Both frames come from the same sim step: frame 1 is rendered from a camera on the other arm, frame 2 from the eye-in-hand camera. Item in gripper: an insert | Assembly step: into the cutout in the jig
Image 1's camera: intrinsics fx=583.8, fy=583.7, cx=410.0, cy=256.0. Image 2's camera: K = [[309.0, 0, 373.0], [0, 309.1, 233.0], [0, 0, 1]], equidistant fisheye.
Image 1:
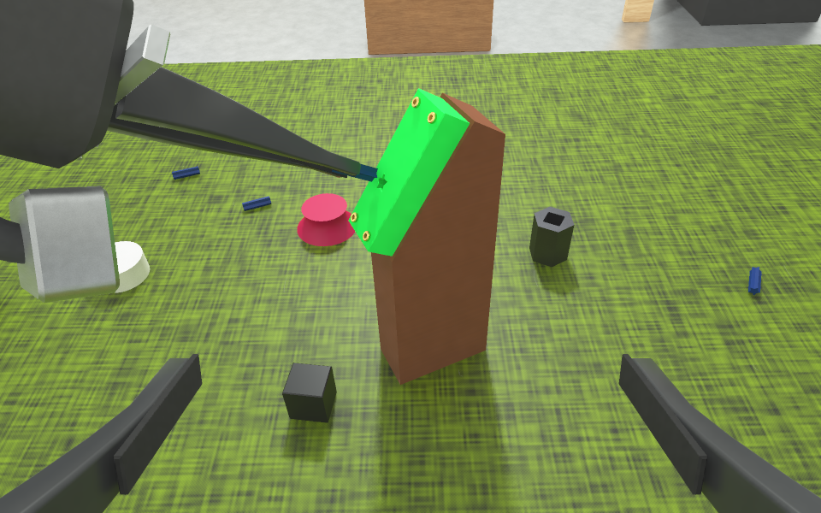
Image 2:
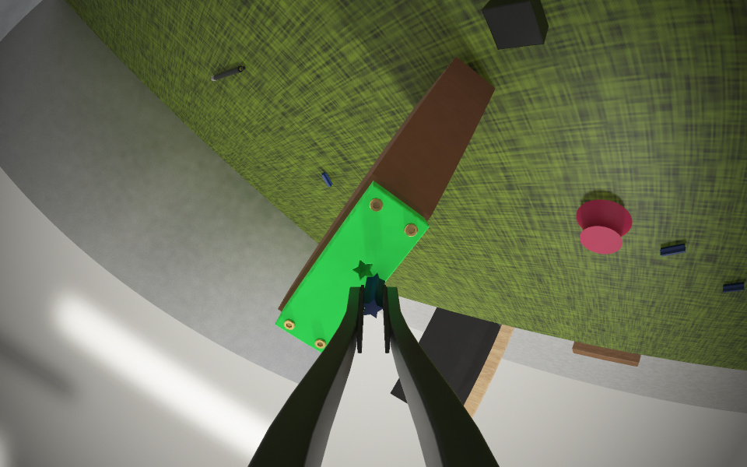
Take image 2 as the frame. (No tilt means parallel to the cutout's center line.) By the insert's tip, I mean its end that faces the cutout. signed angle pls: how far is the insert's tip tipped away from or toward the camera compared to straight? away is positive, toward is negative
+2°

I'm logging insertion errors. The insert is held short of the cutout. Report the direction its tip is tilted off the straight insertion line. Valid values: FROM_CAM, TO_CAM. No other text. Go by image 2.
FROM_CAM

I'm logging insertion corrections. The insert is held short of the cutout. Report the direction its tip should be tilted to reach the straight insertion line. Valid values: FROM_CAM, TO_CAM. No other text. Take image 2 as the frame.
TO_CAM

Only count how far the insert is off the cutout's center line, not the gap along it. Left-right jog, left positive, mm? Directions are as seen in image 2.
5.0 mm

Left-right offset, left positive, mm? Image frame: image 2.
-5.0 mm

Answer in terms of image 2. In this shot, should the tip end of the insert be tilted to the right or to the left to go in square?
It should be tilted to the left.

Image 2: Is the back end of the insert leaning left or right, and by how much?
Left, 3°

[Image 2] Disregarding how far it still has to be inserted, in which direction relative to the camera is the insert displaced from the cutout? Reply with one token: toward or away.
away
